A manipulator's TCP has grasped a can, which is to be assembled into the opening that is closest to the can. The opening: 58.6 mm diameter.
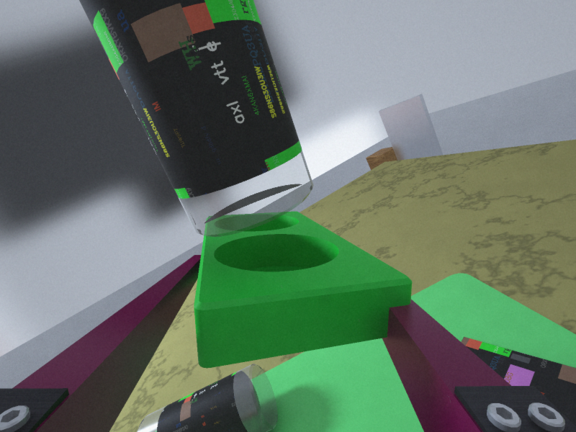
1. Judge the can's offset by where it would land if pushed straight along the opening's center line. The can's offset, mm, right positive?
-9.4 mm
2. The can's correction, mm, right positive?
9.4 mm
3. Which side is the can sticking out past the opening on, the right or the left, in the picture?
left
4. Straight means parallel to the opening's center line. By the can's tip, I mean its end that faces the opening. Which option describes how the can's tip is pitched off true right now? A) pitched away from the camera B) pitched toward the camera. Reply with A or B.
A
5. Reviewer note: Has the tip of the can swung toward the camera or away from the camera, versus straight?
The tip has swung 8° away from the camera.
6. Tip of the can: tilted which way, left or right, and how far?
19° to the right
